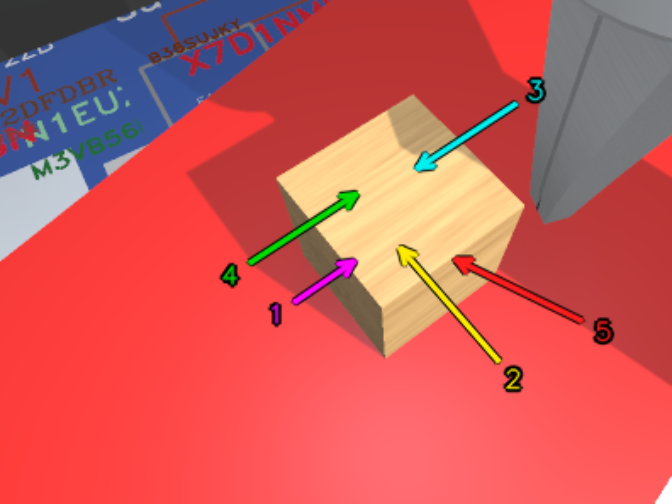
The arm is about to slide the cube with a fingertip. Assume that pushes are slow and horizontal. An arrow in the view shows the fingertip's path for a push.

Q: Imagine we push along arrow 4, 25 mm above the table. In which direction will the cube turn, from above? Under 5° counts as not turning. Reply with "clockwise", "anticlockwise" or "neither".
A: clockwise
